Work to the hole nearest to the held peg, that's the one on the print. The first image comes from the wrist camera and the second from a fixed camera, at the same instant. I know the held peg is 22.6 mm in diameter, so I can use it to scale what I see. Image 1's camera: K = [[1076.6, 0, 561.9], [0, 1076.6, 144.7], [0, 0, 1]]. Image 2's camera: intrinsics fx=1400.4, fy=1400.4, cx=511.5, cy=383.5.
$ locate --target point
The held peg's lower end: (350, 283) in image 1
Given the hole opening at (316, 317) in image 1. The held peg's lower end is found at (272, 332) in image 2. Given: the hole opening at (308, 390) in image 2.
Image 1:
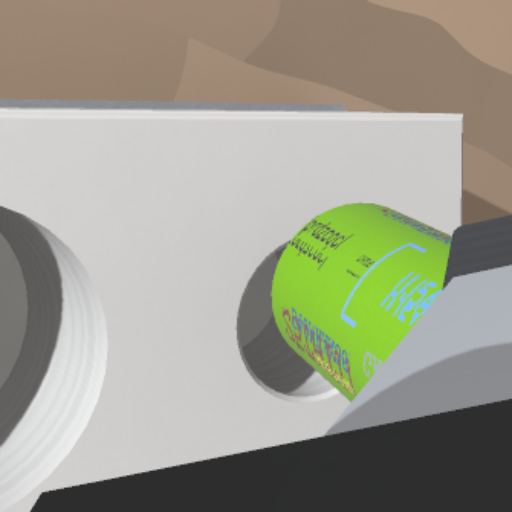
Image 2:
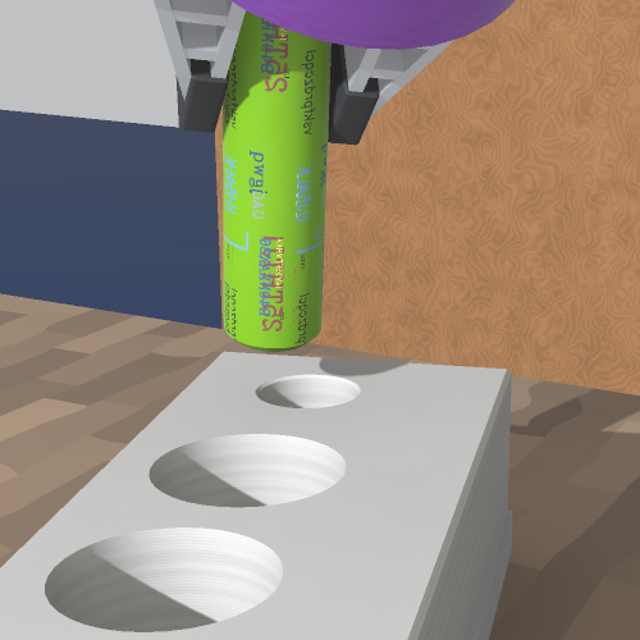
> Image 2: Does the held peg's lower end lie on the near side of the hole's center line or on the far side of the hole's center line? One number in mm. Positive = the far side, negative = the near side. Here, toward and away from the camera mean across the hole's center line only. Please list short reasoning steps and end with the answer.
Image 2: leading end at (272, 332), hole at (308, 390)
Image 1: leading end at (350, 283), hole at (316, 317)
Let g be the gap along the axis, d the offset away from image 2's camera, and s the offset to the right in image 2
s ≈ -8.1 mm
In image 2 it looks 13.8 mm out along the axis: 0.95 g + 0.33 d = 13.8
In image 1 it looks -5.6 mm across the axis (down is positive): -0.59 d + 0.81 s = -5.6
Solving: g = 15.1 mm, d = -1.6 mm
Answer: -1.6

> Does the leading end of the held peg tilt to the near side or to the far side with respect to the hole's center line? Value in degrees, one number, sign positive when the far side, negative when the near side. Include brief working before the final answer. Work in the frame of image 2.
If it were straight, the held peg would be seen about 73° from end-on
It's seen about 62° from end-on
Its back end leans 73 - 62 = 11° to the near side, so its leading end points to the far side
Answer: 11

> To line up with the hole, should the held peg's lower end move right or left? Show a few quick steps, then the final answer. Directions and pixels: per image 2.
Leading end at (272, 332), hole at (308, 390)
Gap along the axis ≈ 15.2 mm
Pushed straight in, it lands at (274, 393)
Its miss has a component of 34.0 px left
Scale that way ≈ 4.22 px/mm
Offset = 34.0 / 4.22 = 8.1 mm
Answer: right

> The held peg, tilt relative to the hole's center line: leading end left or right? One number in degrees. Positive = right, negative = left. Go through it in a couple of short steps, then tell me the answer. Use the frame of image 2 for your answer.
Leading end at (272, 332)
50 mm back along its center line: (275, 130)
If it were straight, that would be at (267, 118)
The difference has a component of 8.9 px right
At about 4.59 px/mm, that's 8.9 / 4.59 = 1.9 mm
Its back end leans asin(1.9 / 50) = 2° that way, so its leading end points left
Answer: -2
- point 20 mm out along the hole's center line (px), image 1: (392, 340)
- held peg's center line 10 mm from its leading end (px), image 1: (378, 301)
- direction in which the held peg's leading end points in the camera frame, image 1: [-0.52, -0.13, 0.84]
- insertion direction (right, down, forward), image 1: [-0.67, -0.03, 0.74]
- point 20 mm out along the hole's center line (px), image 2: (306, 310)
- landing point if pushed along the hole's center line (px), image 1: (294, 269)
